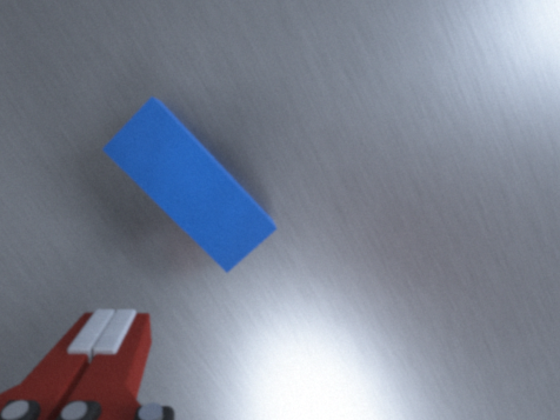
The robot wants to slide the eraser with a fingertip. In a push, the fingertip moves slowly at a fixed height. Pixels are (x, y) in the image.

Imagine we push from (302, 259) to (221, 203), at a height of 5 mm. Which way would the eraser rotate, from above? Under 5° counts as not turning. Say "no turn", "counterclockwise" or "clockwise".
no turn
